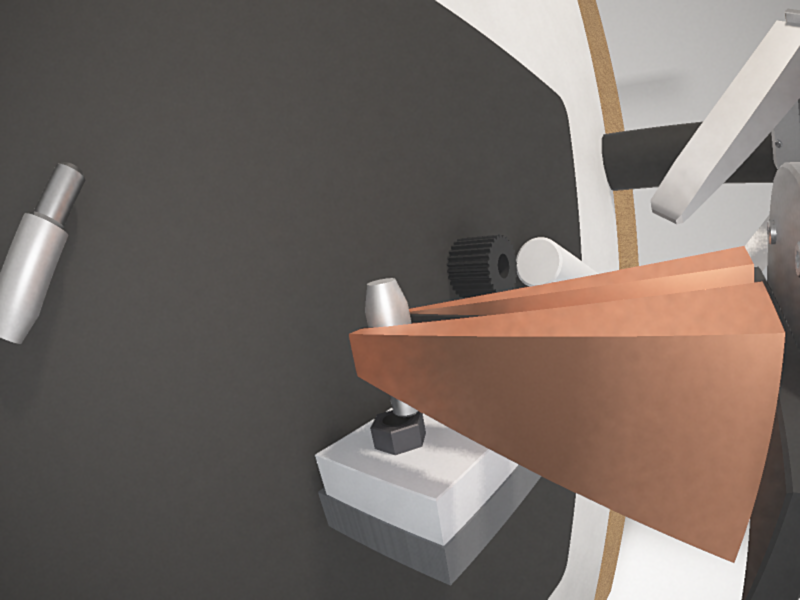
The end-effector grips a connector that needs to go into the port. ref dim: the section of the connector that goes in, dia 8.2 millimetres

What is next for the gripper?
Shift the connector 3.6 mm left and 3.1 mm farther from the camera. Then push it straight in.

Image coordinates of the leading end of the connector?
(407, 412)

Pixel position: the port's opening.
(396, 418)

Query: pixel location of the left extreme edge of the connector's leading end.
(397, 414)

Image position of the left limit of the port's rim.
(382, 421)

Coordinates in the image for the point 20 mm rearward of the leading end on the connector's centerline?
(394, 349)

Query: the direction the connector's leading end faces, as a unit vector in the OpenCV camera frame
[0.18, 0.96, 0.21]

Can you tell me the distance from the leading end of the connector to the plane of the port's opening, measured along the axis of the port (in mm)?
2.9

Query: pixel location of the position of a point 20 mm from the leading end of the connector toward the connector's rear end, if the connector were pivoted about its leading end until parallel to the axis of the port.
(396, 348)

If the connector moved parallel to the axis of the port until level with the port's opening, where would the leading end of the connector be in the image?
(408, 421)
